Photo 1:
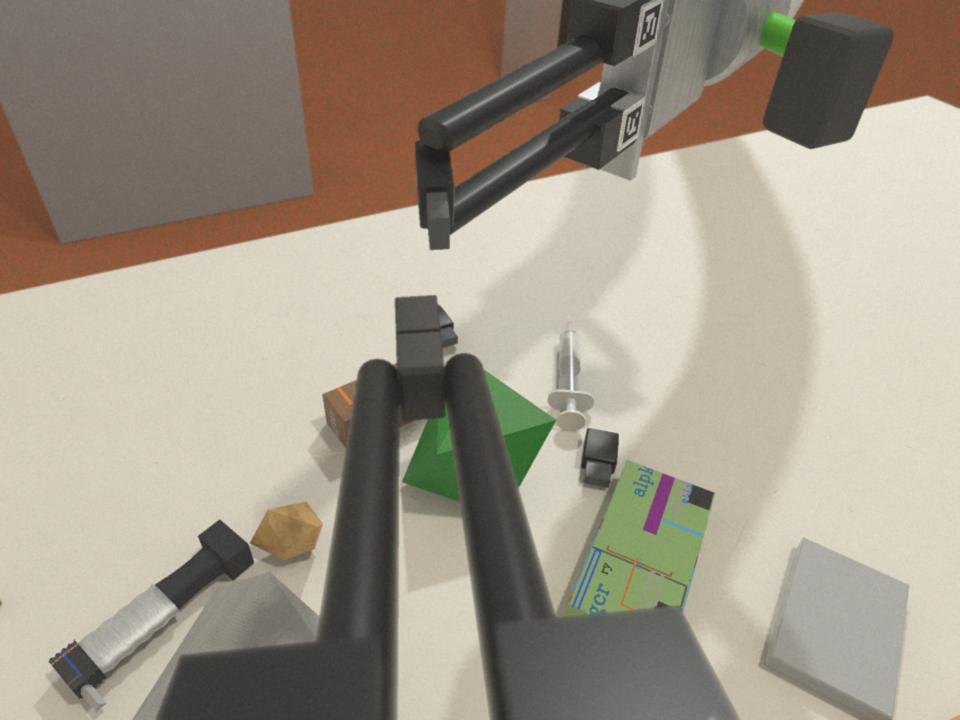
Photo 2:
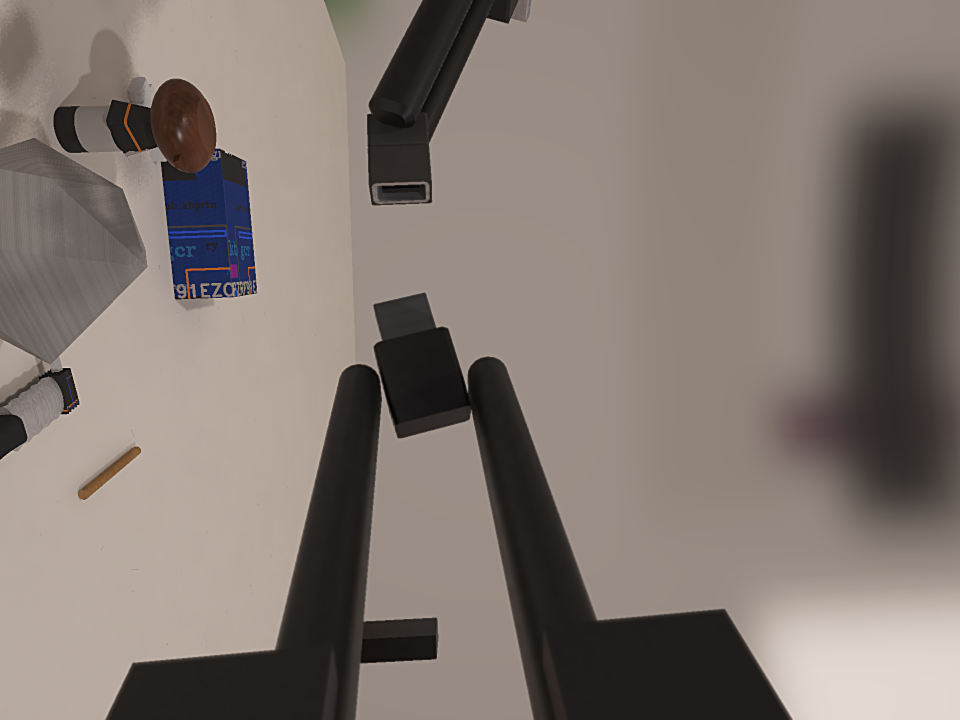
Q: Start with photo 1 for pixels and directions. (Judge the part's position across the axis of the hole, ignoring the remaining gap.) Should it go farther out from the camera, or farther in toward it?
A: Farther in toward the camera, 1.6 mm.

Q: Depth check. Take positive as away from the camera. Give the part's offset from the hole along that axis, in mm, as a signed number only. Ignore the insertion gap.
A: +1.6

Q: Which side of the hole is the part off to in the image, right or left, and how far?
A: Right, 7.6 mm

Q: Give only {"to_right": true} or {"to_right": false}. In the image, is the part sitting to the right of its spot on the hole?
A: {"to_right": true}

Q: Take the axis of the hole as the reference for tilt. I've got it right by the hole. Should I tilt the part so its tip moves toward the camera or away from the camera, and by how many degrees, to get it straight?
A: Tip toward the camera, 12°

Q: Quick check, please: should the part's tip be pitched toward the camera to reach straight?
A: Yes

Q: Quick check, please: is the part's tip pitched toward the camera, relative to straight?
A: No
